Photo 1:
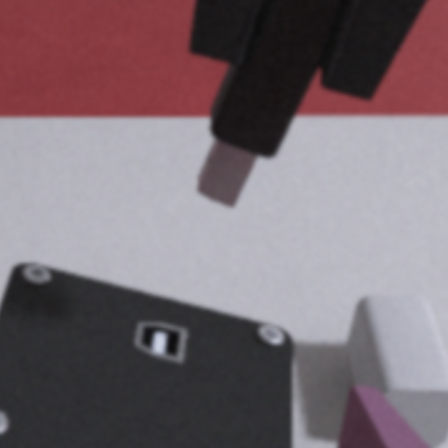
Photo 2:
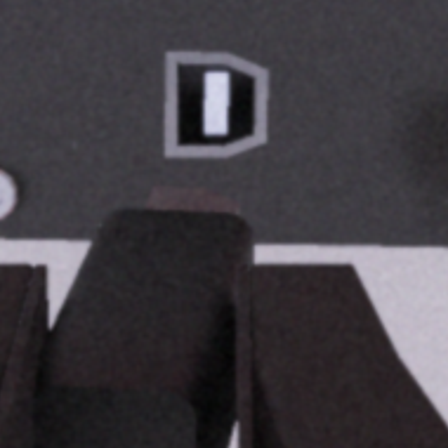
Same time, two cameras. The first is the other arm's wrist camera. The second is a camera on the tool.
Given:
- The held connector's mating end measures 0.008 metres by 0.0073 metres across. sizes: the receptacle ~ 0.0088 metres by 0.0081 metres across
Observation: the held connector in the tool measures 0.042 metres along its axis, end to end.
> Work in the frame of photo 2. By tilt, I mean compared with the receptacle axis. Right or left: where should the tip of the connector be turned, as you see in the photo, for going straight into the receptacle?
left
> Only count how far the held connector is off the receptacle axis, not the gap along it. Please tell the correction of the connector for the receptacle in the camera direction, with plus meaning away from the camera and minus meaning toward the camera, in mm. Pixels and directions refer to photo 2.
-1.1 mm
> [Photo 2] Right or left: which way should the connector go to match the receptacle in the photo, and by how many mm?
Right, 1.3 mm
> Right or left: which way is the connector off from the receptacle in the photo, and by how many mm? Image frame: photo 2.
Left, 1.3 mm
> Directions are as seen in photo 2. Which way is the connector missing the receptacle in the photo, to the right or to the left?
It's missing it to the left.
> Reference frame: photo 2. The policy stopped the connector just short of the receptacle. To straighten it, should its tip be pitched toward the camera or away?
Its tip should be pitched away from the camera.
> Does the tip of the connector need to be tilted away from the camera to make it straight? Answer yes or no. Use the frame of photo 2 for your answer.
yes
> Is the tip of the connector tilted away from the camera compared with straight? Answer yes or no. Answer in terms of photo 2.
no
